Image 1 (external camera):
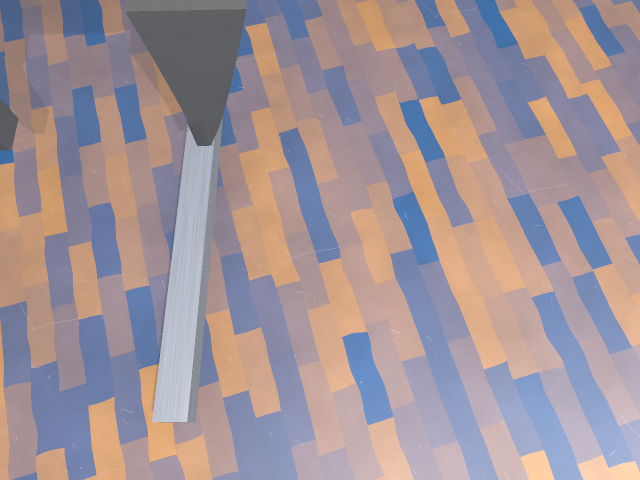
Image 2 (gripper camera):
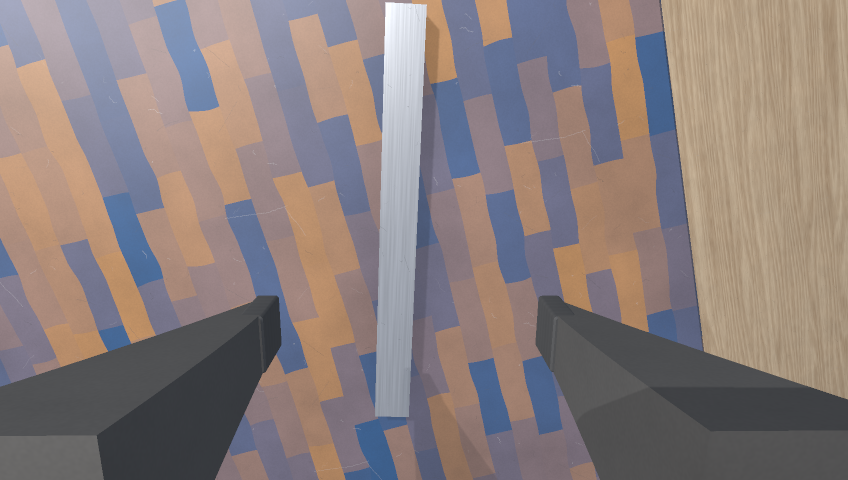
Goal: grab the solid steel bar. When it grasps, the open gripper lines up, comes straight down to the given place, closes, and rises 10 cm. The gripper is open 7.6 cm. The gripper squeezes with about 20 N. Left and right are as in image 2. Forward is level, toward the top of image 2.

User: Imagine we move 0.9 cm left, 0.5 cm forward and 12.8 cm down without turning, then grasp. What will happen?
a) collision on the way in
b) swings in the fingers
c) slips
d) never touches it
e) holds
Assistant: e

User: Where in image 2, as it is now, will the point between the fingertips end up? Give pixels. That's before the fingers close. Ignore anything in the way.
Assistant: (393, 221)
